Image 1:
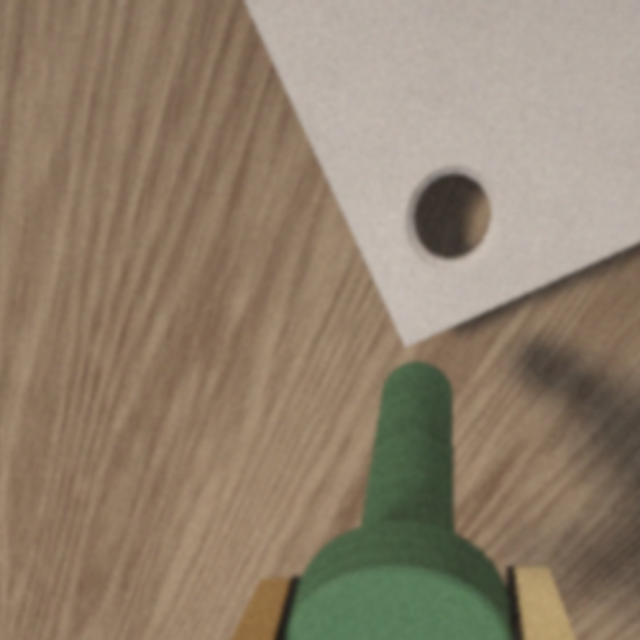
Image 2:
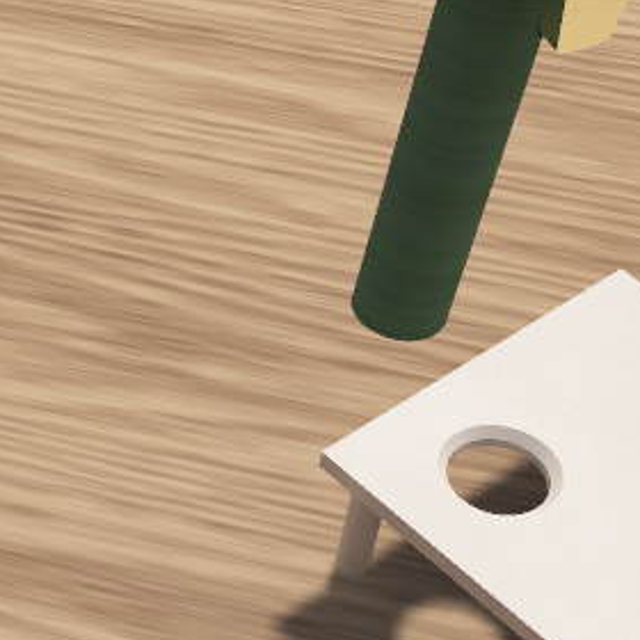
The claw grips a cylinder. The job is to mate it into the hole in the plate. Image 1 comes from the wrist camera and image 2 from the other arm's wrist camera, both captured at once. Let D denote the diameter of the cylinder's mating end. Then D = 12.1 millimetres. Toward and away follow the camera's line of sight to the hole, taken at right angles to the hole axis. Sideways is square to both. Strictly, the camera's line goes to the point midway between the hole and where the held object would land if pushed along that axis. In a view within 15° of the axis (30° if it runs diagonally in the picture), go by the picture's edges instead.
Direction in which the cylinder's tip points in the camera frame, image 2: [-0.03, 0.67, 0.75]
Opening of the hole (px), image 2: (500, 469)
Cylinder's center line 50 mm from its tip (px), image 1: (403, 586)
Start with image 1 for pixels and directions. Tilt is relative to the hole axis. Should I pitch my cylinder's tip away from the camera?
No.
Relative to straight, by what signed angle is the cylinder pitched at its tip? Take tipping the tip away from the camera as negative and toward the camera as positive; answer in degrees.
-3°
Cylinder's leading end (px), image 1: (416, 396)
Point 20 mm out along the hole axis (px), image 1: (453, 262)
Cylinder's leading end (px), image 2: (399, 308)
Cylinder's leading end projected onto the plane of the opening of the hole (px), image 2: (361, 461)
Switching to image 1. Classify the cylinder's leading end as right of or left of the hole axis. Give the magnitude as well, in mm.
Left, 5.7 mm
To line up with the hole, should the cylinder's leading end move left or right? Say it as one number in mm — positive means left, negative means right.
-5.7
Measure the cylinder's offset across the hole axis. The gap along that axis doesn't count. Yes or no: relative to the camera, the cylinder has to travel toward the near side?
Yes
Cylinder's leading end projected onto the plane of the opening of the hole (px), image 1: (420, 323)
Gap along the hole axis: 29.2 mm
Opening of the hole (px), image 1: (452, 221)
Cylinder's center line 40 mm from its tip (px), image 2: (481, 43)
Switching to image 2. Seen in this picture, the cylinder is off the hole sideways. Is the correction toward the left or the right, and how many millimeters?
Toward the right, 18.1 mm
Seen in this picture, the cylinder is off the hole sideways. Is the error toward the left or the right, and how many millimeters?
Toward the left, 18.1 mm
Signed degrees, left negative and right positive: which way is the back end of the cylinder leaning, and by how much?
+3°
